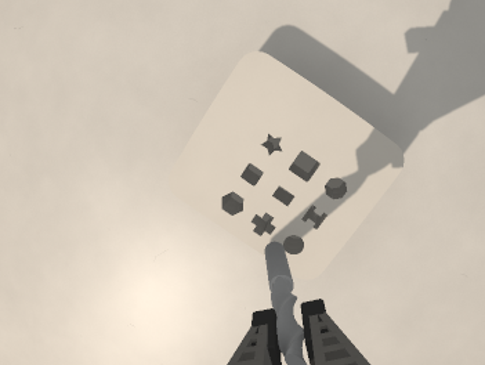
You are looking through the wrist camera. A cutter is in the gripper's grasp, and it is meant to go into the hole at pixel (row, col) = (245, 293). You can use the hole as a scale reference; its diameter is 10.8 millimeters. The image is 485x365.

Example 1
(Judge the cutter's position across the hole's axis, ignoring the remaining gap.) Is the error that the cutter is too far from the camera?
Yes
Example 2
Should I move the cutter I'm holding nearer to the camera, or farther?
I should move it nearer.
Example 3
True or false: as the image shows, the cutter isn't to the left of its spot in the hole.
False
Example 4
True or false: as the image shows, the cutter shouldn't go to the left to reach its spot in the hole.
True
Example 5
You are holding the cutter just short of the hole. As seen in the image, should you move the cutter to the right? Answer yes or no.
Yes
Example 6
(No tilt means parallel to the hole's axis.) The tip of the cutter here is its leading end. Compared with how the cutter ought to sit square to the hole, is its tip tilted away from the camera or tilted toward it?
Away from the camera
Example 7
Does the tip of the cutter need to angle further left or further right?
Further right
